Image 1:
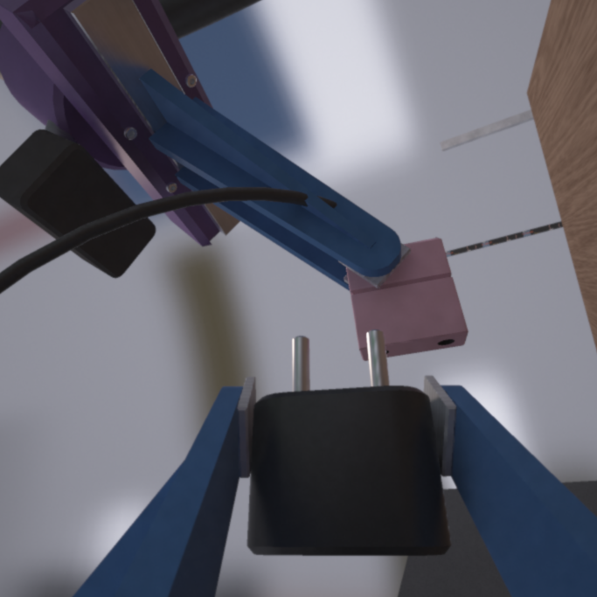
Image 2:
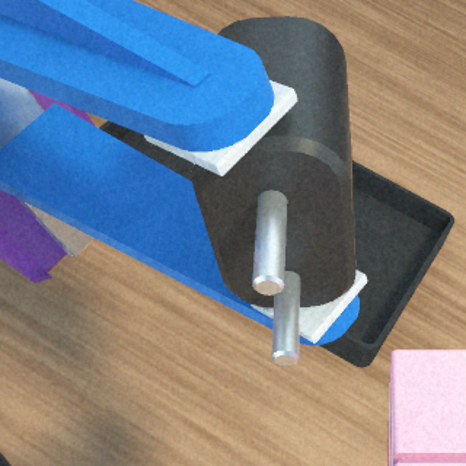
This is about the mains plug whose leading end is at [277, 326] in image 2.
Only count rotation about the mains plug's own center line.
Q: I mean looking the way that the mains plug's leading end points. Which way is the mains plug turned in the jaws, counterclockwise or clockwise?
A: Counterclockwise
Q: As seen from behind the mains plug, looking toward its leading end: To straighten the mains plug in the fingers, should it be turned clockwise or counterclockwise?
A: Clockwise
